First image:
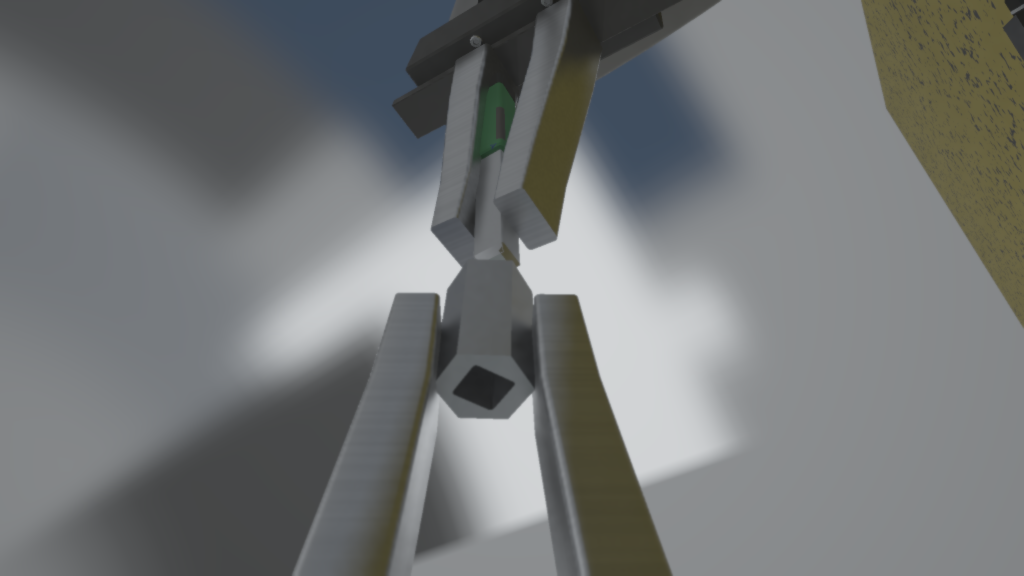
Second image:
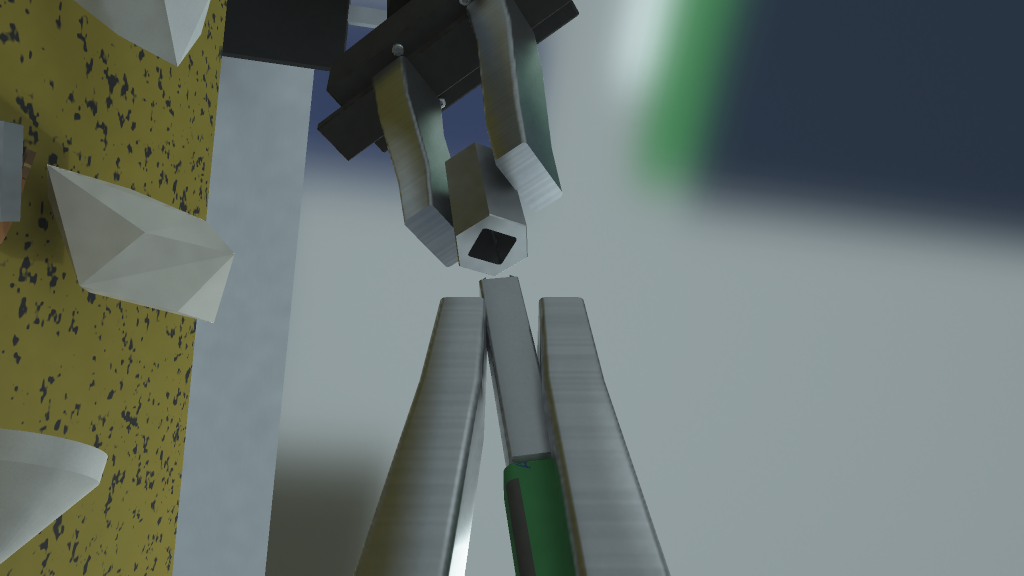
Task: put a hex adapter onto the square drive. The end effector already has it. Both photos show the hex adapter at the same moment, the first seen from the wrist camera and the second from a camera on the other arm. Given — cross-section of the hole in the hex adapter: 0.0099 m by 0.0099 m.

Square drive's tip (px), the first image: (497, 265)
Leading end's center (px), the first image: (489, 289)
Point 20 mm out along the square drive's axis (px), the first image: (497, 316)
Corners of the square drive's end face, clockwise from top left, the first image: (476, 261), (501, 249), (517, 268), (492, 280)
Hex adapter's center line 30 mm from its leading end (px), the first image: (484, 375)
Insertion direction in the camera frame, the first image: [-0.02, -0.64, 0.76]
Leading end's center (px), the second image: (492, 247)
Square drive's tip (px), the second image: (498, 288)
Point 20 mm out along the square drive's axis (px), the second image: (488, 241)
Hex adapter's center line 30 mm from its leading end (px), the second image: (479, 180)
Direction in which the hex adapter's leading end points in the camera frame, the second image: [0.15, 0.69, -0.71]
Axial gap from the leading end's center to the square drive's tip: 13.0 mm
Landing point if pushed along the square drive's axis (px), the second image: (498, 278)
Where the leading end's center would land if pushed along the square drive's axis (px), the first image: (490, 257)

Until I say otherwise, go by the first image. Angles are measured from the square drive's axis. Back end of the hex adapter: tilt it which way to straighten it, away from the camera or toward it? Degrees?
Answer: Away from the camera, 4°

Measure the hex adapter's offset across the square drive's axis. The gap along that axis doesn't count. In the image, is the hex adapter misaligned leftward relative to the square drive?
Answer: Yes

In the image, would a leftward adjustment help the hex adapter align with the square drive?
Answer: No

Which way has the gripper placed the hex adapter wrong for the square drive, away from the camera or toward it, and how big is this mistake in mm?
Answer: Toward the camera, 2.5 mm.

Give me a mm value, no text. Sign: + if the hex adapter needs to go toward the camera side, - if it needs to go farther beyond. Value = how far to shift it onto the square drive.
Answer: -2.5

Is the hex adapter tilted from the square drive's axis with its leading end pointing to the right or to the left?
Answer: Right

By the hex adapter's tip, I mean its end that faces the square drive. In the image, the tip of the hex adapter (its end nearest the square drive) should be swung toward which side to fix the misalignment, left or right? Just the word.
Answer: left

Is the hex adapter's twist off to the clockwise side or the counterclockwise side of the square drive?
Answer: counterclockwise

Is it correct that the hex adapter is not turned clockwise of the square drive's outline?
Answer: Yes
